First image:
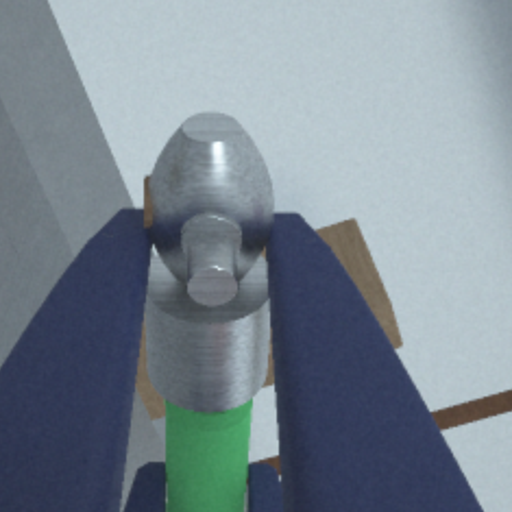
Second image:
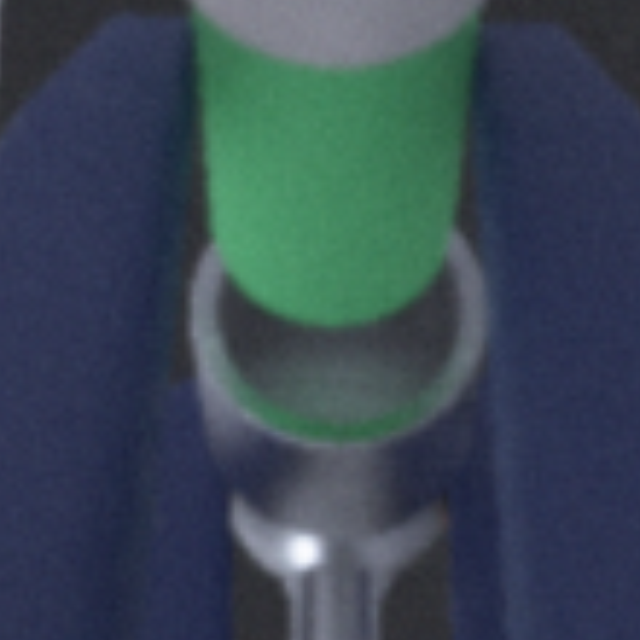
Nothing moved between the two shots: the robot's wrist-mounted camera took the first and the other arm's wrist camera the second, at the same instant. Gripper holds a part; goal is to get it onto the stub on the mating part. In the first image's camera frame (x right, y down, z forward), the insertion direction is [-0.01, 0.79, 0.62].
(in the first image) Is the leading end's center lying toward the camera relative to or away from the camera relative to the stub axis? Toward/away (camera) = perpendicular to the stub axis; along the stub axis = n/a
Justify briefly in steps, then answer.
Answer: The first image: leading end at (207, 366), stub at (209, 389)
The second image: leading end at (339, 307), stub at (332, 226)
Let g be the gap along the axis, d the offset away from the first image's camera, and s the offset to the right in the first image
s ≈ -0.5 mm
In the first image it looks 4.0 mm out along the axis: 0.66 g + 0.75 d = 4.0
In the second image it looks 5.9 mm out along the axis: 0.43 g - 0.9 d + 0.04 s = 5.9
Solving: g = 8.8 mm, d = -2.4 mm
So: toward
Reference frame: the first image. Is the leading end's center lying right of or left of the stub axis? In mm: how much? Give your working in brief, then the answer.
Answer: Leading end at (207, 366), stub at (209, 389)
Gap along the axis ≈ 8.8 mm
Pushed straight on, it lands at (206, 399)
Its miss has a component of 2.6 px left
Scale that way ≈ 5.31 px/mm
Offset = 2.6 / 5.31 = 0.5 mm
So: left, 0.5 mm
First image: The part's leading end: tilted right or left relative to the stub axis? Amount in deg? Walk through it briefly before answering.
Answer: Leading end at (207, 366)
50 mm back along its center line: (211, 130)
If it were straight, that would be at (214, 130)
The difference has a component of 2.8 px left
At about 6.85 px/mm, that's 2.8 / 6.85 = 0.4 mm
Its back end leans asin(0.4 / 50) = 0° that way
So: 0°
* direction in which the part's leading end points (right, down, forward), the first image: [0.00, 0.79, 0.62]
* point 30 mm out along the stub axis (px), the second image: (329, 383)
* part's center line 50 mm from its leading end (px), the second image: (338, 523)
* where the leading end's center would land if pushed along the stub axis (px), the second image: (340, 257)
